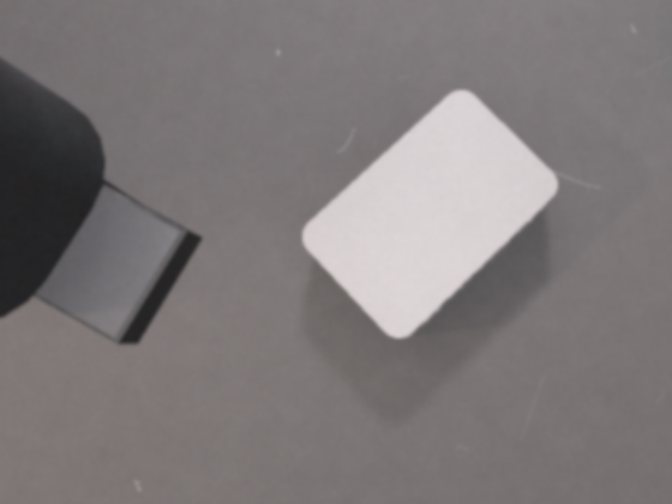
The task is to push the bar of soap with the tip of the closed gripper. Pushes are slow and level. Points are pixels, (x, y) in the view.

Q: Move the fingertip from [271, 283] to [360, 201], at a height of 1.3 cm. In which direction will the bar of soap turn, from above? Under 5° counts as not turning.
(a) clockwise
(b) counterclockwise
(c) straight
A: a
